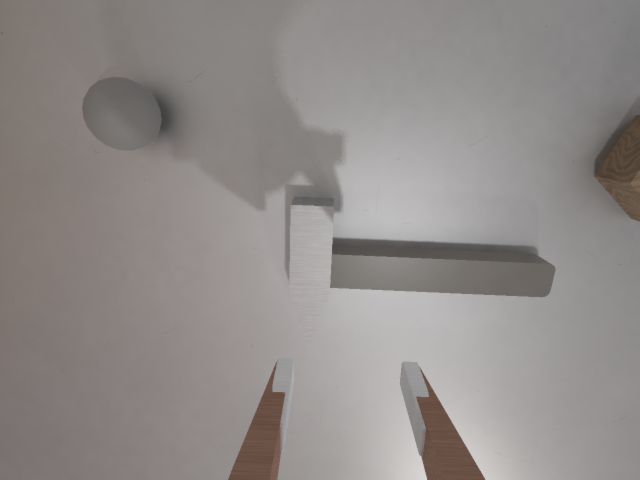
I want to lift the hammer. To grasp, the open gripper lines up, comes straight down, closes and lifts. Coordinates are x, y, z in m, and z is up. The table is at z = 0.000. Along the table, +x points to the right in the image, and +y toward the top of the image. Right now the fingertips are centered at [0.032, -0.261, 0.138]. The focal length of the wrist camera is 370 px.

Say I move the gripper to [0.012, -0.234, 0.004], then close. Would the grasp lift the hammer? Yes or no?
Yes

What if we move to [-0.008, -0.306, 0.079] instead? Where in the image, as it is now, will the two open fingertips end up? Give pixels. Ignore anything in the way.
[239, 370] and [311, 373]

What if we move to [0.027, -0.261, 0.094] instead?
[292, 316] and [376, 319]

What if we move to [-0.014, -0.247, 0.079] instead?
[220, 281] and [299, 283]

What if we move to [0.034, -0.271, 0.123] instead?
[302, 368] and [398, 371]
